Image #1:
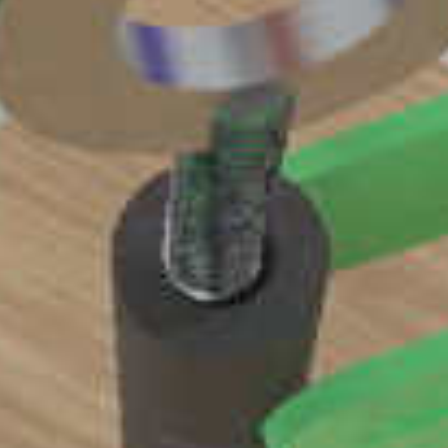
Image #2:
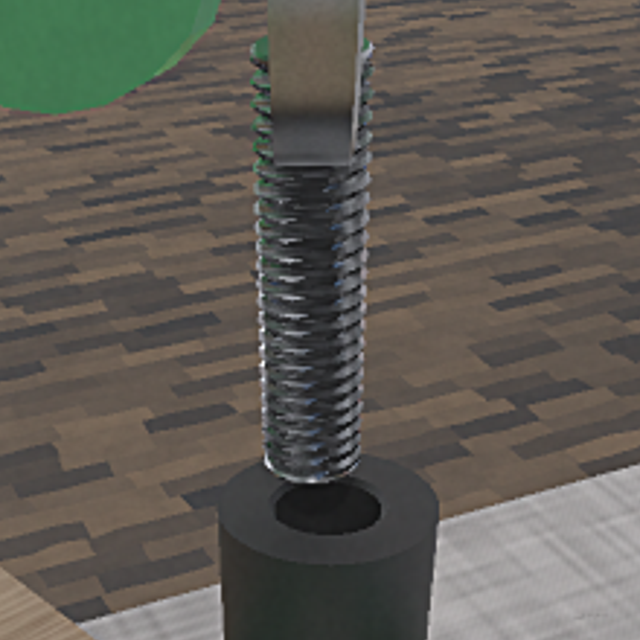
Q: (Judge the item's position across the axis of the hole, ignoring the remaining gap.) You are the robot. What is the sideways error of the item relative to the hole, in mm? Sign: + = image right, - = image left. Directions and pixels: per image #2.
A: -1.4 mm
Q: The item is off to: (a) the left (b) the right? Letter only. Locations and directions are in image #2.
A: a
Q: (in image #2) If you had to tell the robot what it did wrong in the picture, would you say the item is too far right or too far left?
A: I'd say it's too far left.
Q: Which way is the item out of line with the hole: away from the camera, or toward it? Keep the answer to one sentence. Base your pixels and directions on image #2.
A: It is out of line away from the camera.
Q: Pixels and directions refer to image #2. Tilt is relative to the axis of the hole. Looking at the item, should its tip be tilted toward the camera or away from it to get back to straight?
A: toward
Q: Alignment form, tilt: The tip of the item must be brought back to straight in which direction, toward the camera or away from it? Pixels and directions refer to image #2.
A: The tip must be brought back 3° toward the camera.
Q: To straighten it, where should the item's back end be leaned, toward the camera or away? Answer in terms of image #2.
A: It should be leaned away from the camera.
